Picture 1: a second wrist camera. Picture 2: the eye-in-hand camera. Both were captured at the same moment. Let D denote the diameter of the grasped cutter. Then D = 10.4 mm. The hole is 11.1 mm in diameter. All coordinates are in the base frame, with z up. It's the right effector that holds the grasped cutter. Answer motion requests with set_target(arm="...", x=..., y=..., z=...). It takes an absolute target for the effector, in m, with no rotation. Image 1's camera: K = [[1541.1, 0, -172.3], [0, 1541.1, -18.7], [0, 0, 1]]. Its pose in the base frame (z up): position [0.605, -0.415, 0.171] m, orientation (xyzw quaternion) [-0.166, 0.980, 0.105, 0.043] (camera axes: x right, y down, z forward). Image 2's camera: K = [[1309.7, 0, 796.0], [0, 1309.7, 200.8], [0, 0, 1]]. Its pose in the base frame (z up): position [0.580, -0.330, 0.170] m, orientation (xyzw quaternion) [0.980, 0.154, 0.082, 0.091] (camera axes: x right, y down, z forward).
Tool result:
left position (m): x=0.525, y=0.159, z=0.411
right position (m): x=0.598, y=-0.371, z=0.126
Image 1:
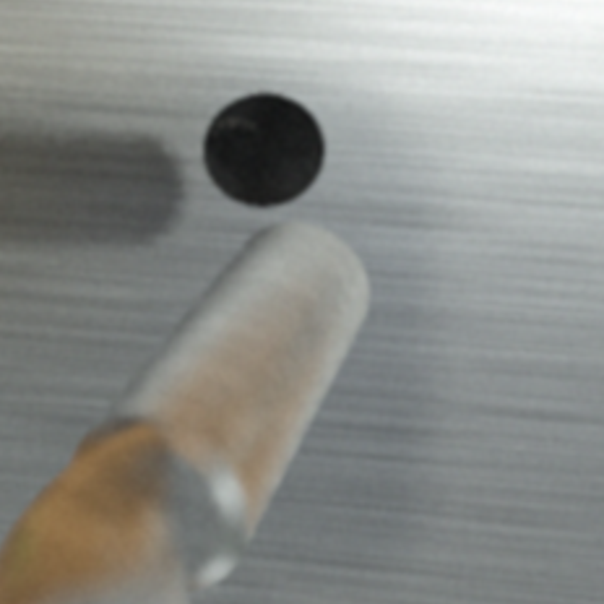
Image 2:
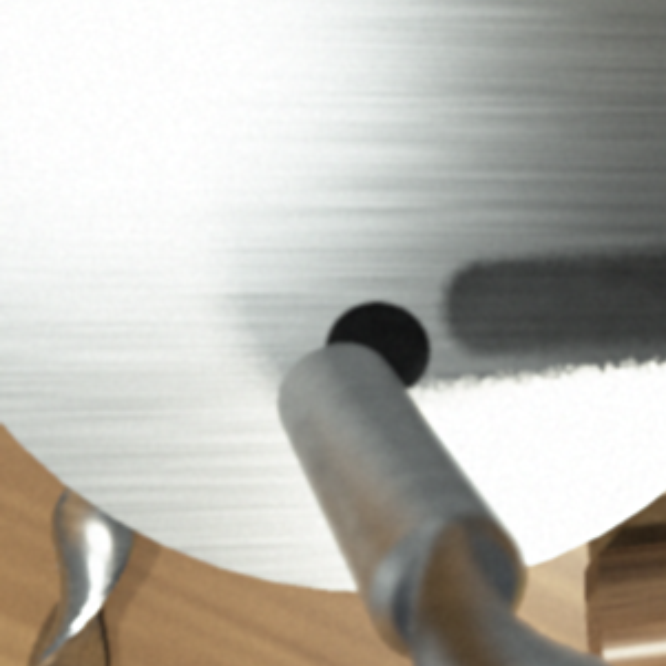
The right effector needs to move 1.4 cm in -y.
set_target(arm="right", x=0.598, y=-0.385, z=0.126)
